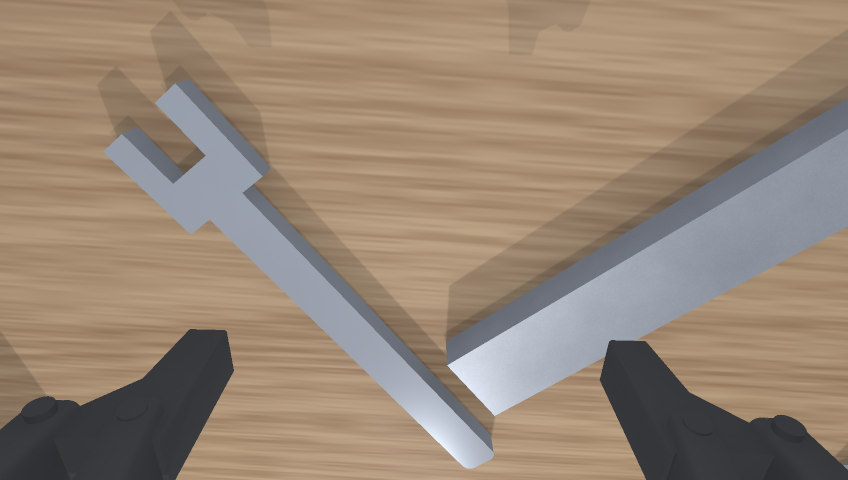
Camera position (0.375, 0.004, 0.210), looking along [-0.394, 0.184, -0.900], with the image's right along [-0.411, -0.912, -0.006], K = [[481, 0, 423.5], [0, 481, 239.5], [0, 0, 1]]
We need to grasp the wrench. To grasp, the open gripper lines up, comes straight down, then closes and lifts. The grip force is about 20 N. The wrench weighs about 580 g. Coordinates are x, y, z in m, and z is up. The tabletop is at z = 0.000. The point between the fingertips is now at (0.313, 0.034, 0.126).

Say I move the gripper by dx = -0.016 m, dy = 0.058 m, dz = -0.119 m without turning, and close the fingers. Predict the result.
It swings in the fingers, since they grip too far from its center of mass.
